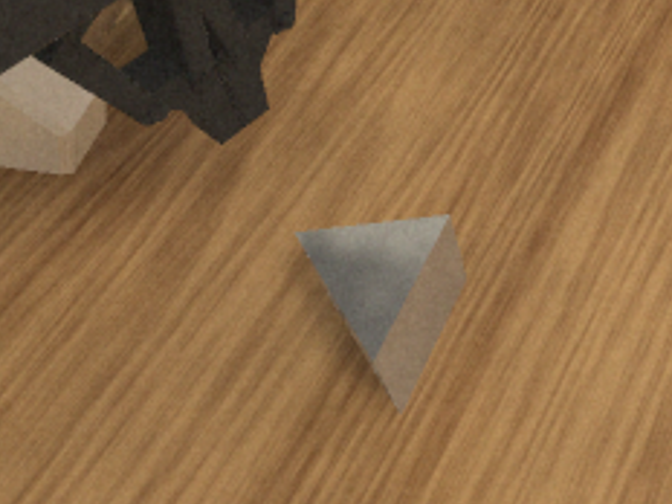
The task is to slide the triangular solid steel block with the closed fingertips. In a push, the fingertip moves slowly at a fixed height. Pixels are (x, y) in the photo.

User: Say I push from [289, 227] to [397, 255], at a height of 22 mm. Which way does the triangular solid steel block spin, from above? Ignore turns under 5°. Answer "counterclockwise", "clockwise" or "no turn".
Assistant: clockwise

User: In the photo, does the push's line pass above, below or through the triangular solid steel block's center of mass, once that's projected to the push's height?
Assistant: Above it

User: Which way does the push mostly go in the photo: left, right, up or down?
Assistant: right
